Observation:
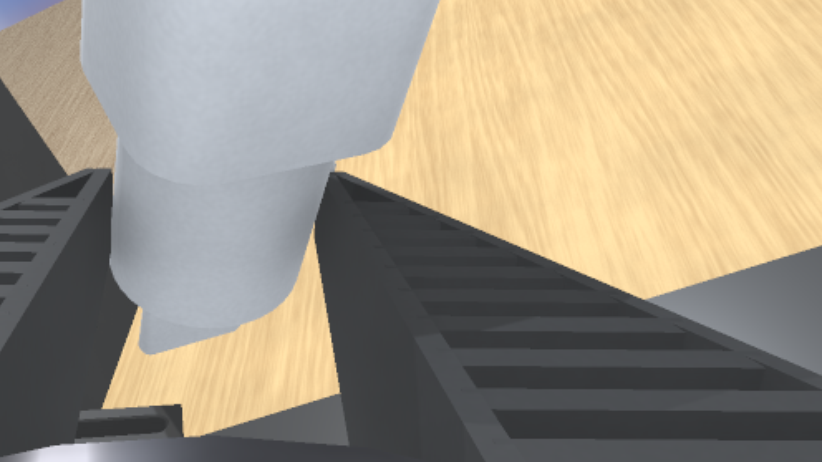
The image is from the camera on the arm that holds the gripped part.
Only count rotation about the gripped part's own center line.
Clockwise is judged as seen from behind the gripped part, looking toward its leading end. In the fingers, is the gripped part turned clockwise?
No
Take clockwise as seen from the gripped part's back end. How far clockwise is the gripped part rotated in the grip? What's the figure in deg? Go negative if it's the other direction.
-24.6
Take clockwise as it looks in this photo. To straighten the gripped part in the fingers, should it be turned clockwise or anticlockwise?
Clockwise
